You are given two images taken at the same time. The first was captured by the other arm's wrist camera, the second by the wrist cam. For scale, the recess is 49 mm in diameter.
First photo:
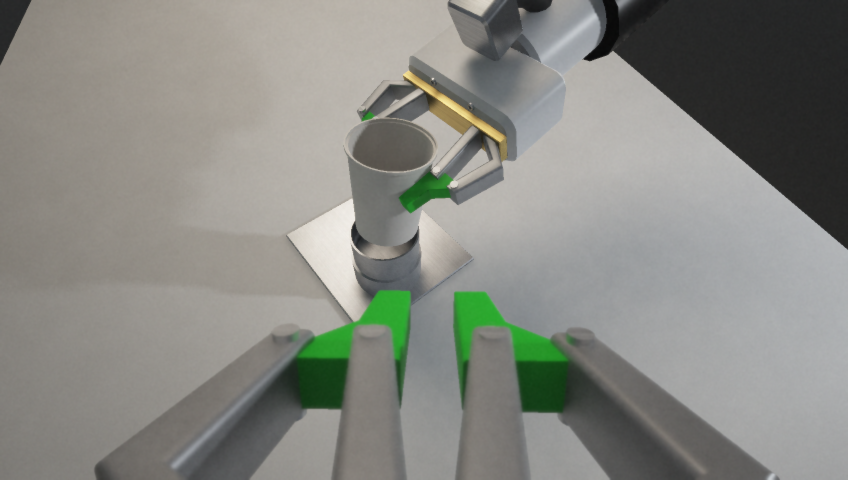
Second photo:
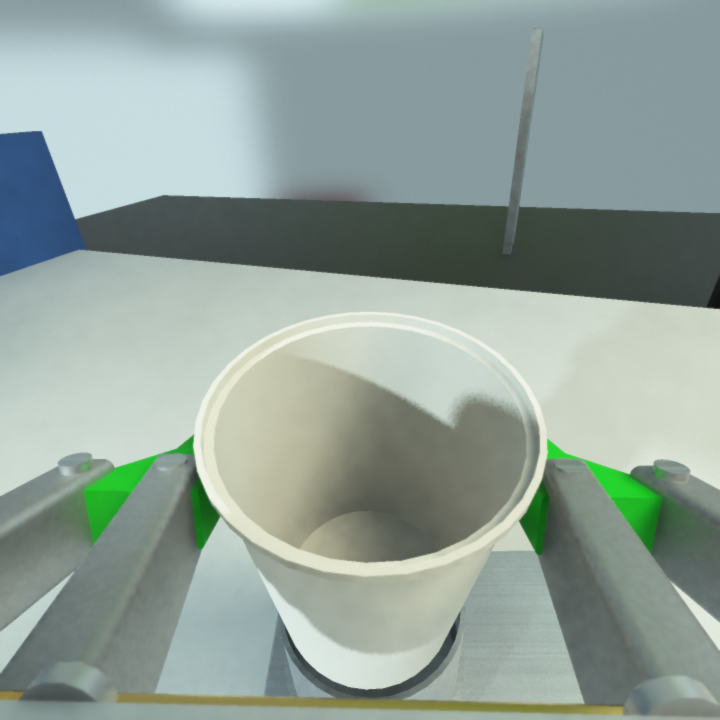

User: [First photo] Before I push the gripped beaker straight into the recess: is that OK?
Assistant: Not yet. Tilt the gripped beaker's top 6° left and 6° closer to the camera, pivoting on its bottom. Shift the gripped beaker 3 mm left. Then slide it straight in.
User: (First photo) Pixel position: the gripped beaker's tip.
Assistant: [387, 223]
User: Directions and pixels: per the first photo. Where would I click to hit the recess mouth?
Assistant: [384, 231]
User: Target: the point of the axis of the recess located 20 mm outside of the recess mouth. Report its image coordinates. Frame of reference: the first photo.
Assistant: [382, 213]
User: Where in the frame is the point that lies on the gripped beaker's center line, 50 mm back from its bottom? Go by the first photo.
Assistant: [390, 167]
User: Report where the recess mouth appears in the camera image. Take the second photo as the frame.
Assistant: [370, 593]
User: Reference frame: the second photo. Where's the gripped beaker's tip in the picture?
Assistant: [367, 585]
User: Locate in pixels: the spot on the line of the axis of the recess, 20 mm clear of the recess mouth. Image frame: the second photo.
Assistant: [368, 548]
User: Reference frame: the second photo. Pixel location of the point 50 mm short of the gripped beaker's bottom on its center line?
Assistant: [368, 469]
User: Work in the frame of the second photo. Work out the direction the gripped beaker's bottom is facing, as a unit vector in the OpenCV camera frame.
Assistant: [0.01, 0.77, 0.63]
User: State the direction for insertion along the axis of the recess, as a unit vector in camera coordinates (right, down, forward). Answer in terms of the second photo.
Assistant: [0.04, 0.85, 0.52]
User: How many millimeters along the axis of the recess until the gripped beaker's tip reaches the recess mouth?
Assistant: 8 mm
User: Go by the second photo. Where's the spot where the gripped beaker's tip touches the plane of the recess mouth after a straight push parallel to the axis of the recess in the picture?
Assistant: [368, 603]
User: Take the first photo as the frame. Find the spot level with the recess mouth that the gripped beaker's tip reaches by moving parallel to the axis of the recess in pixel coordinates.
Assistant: [387, 229]
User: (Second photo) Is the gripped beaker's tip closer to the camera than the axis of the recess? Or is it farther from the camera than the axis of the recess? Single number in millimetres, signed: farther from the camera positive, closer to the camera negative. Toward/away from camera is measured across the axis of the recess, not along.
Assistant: -3
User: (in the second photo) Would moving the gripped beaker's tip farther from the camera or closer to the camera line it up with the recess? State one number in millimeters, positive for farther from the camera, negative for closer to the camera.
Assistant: +3
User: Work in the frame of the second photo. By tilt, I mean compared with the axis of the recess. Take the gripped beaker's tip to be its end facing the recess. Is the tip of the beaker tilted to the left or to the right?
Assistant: The tip is tilted to the left.
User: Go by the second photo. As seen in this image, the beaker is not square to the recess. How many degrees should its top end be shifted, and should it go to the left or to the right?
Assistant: 2 degrees, to the left
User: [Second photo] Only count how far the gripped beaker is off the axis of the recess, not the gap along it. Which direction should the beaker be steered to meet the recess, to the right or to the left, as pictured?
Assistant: It should be steered to the right.
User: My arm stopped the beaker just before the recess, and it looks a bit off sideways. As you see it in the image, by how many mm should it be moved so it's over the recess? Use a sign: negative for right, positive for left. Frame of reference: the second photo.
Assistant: -1 mm
